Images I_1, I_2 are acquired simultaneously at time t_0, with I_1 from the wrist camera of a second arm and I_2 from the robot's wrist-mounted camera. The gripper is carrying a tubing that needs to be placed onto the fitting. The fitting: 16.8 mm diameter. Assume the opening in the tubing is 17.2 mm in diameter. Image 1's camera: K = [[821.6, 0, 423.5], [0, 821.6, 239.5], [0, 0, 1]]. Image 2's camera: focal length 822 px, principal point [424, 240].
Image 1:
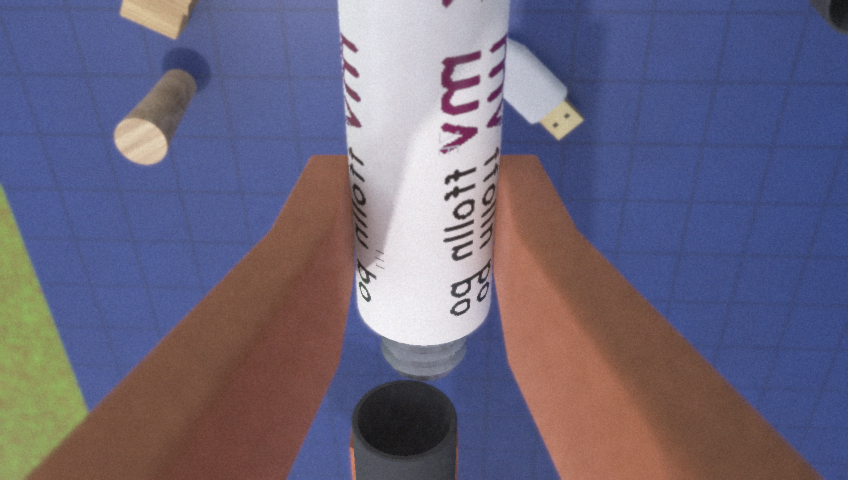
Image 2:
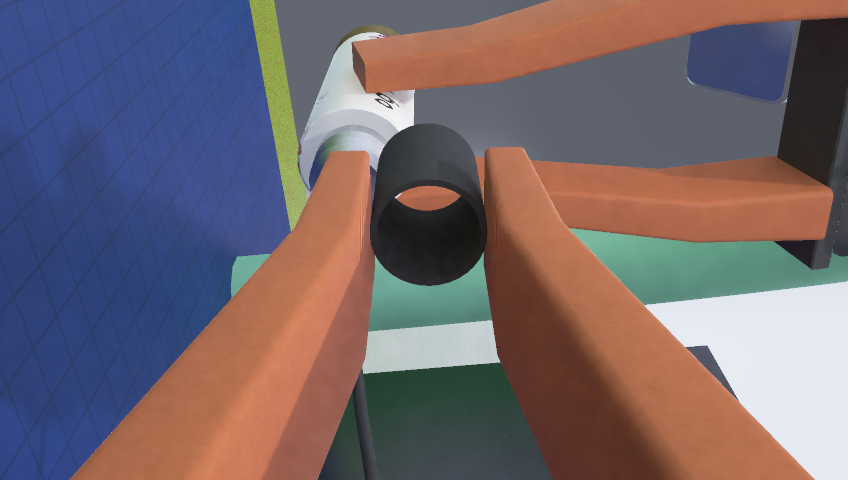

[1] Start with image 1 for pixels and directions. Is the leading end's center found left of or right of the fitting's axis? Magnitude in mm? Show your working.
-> Leading end at [404, 417], fitting at [423, 356]
Gap along the axis ≈ 0.2 mm
Pushed straight on, it lands at [404, 417]
Its miss has a component of 20.2 px left
Scale that way ≈ 5.24 px/mm
Offset = 20.2 / 5.24 = 3.9 mm
=> 3.9 mm left

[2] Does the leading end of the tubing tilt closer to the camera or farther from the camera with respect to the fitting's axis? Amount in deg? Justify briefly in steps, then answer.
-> Leading end at [404, 417]
10 mm back along its center line: [405, 452]
If it were straight, that would be at [405, 452]
The difference has a component of 0.0 px closer to the camera
At about 4.25 px/mm, that's 0.0 / 4.25 = 0.0 mm
Its tail end leans asin(0.0 / 10) = 0° that way
=> 0°

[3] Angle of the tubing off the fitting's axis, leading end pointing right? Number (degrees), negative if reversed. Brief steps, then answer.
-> Leading end at [404, 417]
10 mm back along its center line: [405, 452]
If it were straight, that would be at [405, 452]
The difference has a component of 0.0 px right
At about 5.24 px/mm, that's 0.0 / 5.24 = 0.0 mm
Its tail end leans asin(0.0 / 10) = 0° that way
=> 0

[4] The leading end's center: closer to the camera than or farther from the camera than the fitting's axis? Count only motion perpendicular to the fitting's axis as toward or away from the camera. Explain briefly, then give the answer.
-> Image 1: leading end at [404, 417], fitting at [423, 356]
Image 2: leading end at [427, 170], fitting at [349, 188]
Let g be the gap along the axis, d the offset away from image 1's camera, and s the offset to the right in image 1
s ≈ -3.9 mm
In image 1 it looks 11.1 mm out along the axis: 0.7 g - 0.71 d - 0.01 s = 11.1
In image 2 it looks 14.1 mm across the axis (right is positive): -0.97 d + 0.22 s = 14.1
Solving: g = 0.2 mm, d = -15.4 mm
=> Closer
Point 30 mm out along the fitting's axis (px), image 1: [423, 453]
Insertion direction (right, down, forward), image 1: [0.00, -0.80, -0.61]
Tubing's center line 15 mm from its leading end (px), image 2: [427, 200]
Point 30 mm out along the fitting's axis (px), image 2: [335, 258]
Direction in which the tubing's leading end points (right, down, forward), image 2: [0.00, -0.44, 0.90]
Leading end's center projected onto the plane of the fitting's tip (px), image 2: [427, 170]
